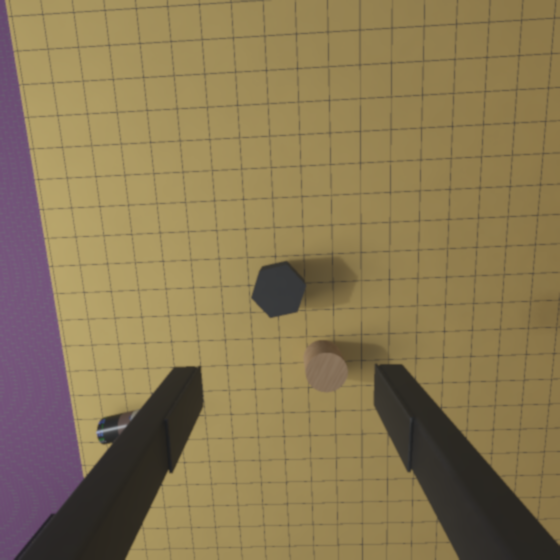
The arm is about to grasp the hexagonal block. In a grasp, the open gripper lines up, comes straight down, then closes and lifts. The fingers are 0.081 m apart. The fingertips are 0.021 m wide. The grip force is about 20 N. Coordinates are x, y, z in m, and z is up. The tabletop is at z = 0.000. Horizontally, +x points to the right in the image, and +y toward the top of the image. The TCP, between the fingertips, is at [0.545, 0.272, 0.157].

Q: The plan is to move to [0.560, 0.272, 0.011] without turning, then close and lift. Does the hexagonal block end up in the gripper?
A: No
